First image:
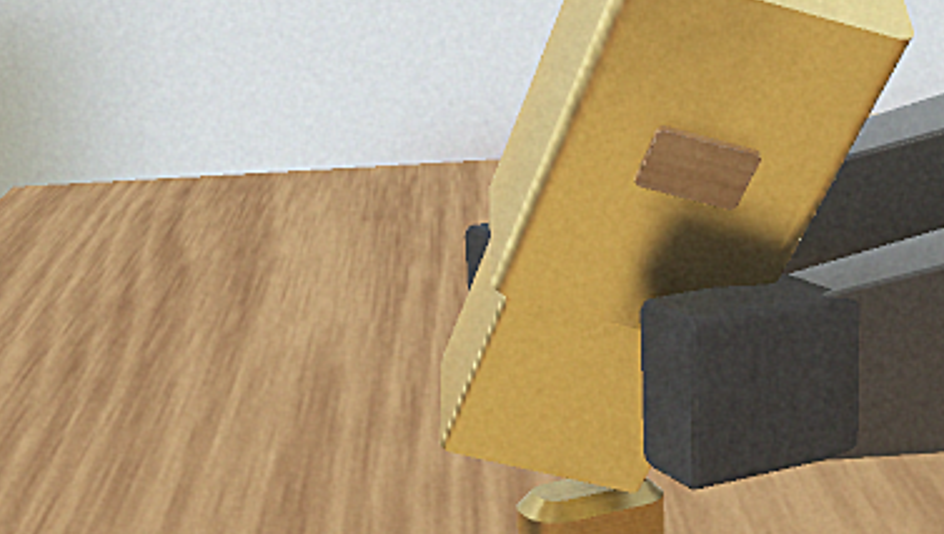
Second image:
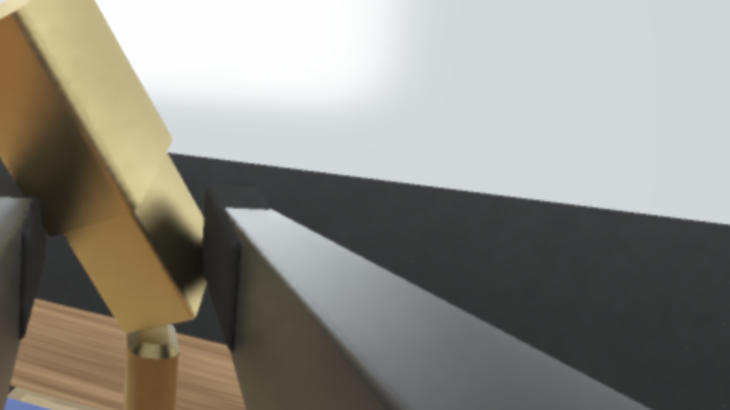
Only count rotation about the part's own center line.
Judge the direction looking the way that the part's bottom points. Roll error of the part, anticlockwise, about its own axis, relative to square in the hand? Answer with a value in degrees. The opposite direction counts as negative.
-20
